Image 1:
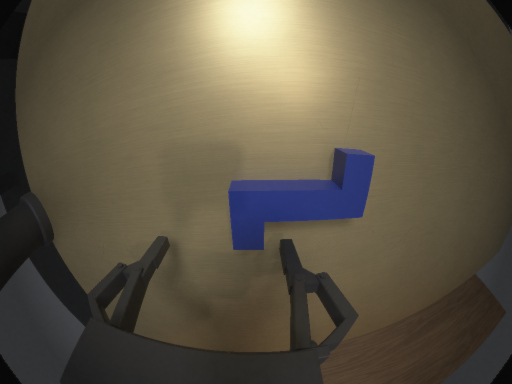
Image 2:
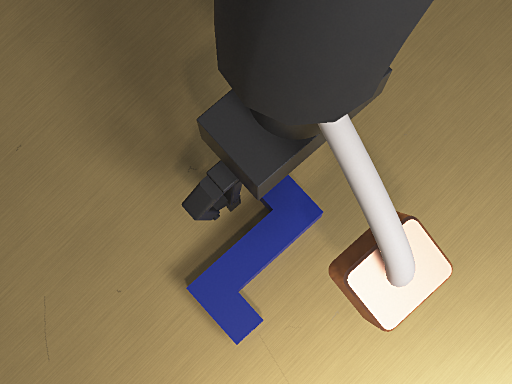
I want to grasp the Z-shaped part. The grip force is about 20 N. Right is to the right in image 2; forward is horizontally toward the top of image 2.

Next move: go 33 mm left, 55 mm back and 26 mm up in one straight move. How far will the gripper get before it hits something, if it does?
All the way
